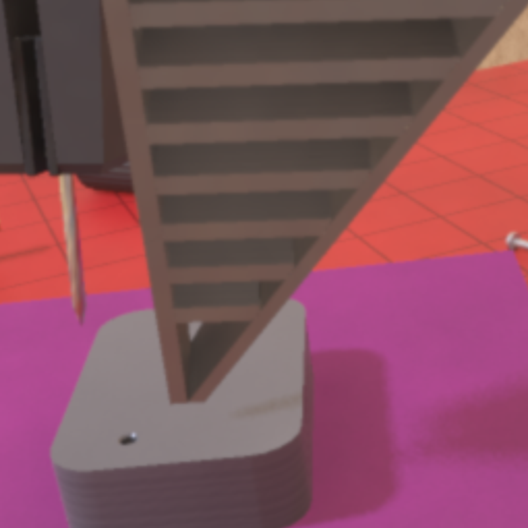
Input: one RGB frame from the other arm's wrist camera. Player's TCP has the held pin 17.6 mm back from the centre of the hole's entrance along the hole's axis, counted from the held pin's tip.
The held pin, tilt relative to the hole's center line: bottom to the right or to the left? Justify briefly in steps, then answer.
Bottom at [81, 326]
10 mm back along its center line: [74, 251]
If it were straight, that would be at [65, 255]
The difference has a component of 9.4 px to the right
At about 7.87 px/mm, that's 9.4 / 7.87 = 1.2 mm
Its back end leans asin(1.2 / 10) = 7° that way, so its bottom points to the left
Final answer: left
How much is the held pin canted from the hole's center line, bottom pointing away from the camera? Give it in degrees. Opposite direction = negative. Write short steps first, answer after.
If it were straight, the held pin would be seen about 67° from end-on
It's seen about 75° from end-on
Its back end leans 75 - 67 = 8° further from the camera, so its bottom points nearer to the camera
Final answer: -8
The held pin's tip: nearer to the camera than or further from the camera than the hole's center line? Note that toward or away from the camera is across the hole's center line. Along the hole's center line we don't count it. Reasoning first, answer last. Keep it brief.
Bottom at [81, 326], hole at [128, 439]
Gap along the axis ≈ 17.6 mm
Pushed straight in, it lands at [107, 439]
Its miss has a component of 4.1 px further from the camera
Scale that way ≈ 3.44 px/mm
Offset = 4.1 / 3.44 = 1.2 mm
Final answer: further
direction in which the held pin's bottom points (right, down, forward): [0.03, 0.94, 0.33]
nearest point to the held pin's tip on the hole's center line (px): [102, 325]
